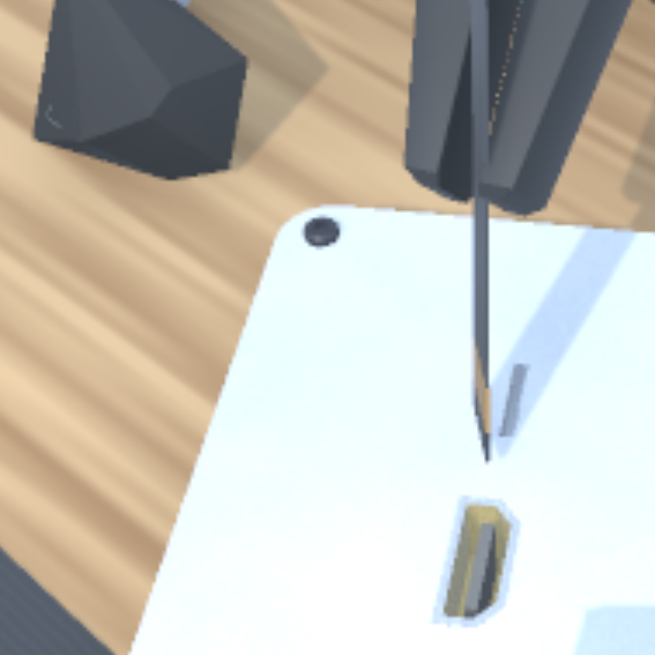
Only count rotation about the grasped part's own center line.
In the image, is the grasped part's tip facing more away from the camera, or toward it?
Away
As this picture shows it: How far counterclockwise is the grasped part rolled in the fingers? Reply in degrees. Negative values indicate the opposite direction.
29
